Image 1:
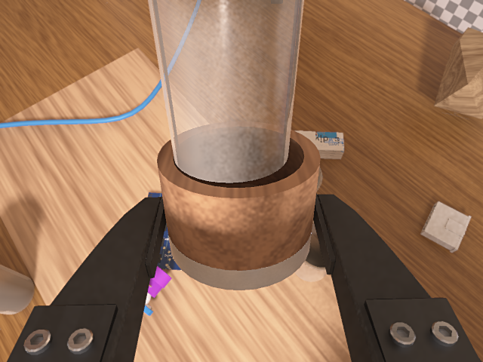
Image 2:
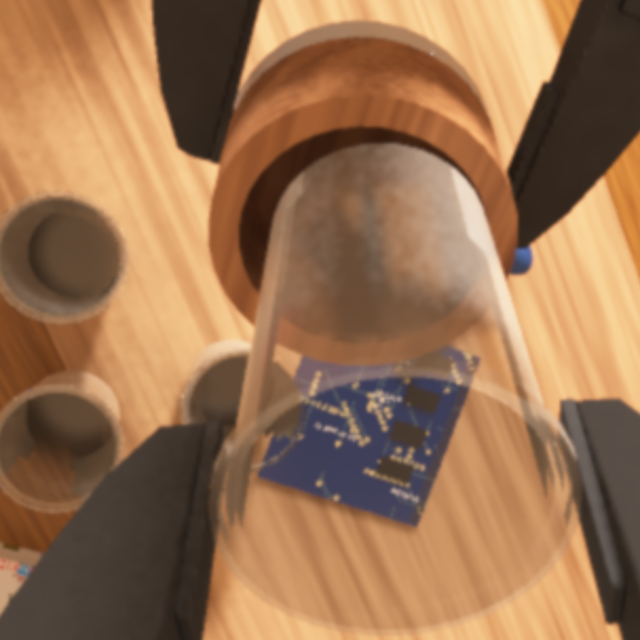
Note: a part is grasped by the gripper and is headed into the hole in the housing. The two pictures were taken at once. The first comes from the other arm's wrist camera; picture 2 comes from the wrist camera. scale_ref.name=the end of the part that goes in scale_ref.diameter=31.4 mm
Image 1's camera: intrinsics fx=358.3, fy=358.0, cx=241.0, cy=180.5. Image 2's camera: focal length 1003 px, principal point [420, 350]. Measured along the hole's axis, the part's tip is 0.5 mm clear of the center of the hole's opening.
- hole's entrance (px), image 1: [238, 152]
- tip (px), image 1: [231, 152]
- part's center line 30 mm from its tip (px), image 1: [227, 37]
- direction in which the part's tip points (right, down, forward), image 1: [0.01, 0.85, 0.53]
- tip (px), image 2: [379, 243]
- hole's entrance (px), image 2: [364, 243]
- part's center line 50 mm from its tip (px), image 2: [395, 482]
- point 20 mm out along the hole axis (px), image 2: [367, 321]
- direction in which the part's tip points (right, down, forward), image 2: [-0.06, -0.59, 0.80]
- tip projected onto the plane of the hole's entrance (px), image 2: [379, 241]
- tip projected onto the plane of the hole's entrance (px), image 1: [231, 154]
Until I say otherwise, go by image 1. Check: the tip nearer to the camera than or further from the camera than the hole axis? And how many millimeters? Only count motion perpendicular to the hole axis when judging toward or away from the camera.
nearer, 0.9 mm
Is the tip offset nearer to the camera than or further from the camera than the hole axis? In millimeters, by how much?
nearer, 0.9 mm
